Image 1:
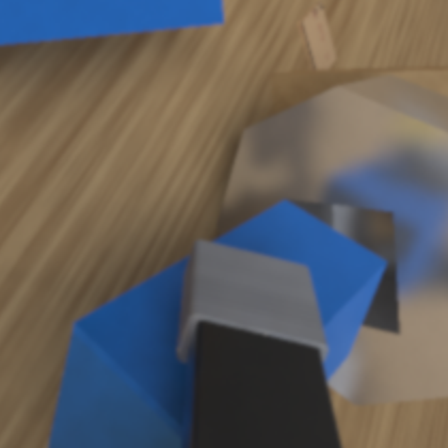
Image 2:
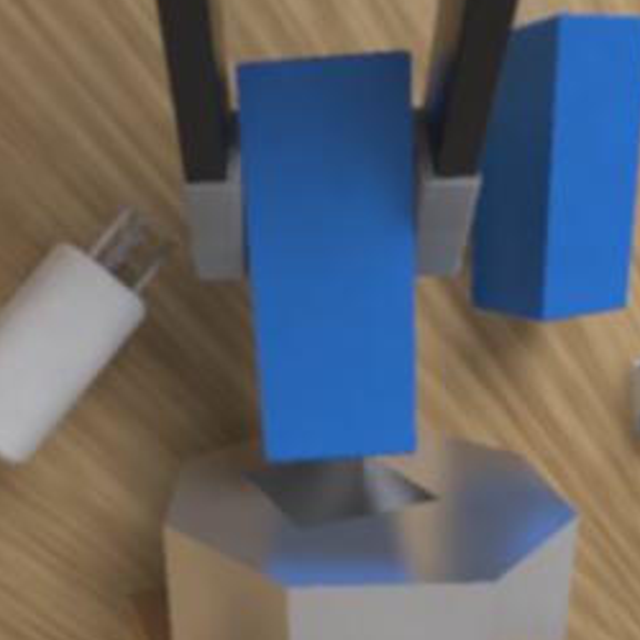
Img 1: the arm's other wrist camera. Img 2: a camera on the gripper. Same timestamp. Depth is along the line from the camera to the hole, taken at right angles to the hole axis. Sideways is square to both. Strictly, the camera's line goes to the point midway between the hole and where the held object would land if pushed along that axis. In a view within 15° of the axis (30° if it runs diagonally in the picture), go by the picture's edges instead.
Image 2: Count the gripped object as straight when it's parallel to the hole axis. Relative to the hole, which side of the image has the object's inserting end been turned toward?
Right
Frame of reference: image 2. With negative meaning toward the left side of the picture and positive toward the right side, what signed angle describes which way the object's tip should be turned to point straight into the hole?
-3°
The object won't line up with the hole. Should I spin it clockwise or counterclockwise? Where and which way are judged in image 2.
Spin it 24° counterclockwise.
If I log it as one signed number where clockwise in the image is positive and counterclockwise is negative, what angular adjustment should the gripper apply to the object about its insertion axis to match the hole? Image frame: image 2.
-24°
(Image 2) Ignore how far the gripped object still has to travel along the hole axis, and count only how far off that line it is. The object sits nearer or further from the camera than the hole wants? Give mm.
Further, 1.1 mm.
